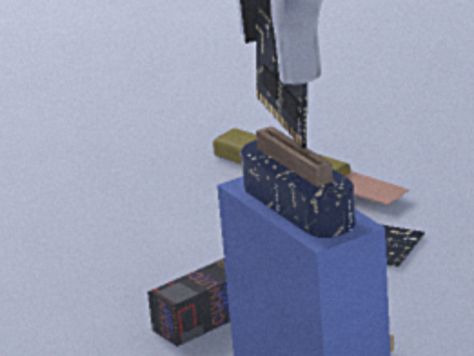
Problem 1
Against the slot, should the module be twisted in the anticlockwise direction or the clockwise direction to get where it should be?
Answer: anticlockwise

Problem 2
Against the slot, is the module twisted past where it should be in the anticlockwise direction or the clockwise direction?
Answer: clockwise

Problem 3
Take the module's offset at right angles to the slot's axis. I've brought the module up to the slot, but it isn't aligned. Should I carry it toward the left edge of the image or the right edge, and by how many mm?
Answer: The right edge, 3.7 mm

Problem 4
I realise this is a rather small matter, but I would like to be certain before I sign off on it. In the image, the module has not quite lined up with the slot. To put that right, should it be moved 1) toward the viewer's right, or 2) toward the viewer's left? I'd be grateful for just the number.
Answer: 1

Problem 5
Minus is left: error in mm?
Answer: -3.7 mm

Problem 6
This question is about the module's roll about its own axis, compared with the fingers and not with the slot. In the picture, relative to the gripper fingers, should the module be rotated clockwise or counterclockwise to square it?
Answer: It should be rotated clockwise.

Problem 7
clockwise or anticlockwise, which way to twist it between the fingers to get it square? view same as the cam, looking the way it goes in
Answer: clockwise

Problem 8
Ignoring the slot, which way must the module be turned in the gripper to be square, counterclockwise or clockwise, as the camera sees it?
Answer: It must be turned clockwise in the gripper.

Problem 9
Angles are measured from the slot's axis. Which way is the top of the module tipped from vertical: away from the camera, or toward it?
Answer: toward

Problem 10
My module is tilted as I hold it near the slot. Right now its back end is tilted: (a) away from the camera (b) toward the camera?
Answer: b

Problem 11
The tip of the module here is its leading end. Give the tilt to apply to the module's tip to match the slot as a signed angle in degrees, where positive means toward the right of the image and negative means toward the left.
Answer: +4°

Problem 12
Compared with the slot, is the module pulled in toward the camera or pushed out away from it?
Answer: Pushed out

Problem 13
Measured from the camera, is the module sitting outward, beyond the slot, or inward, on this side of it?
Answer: Outward
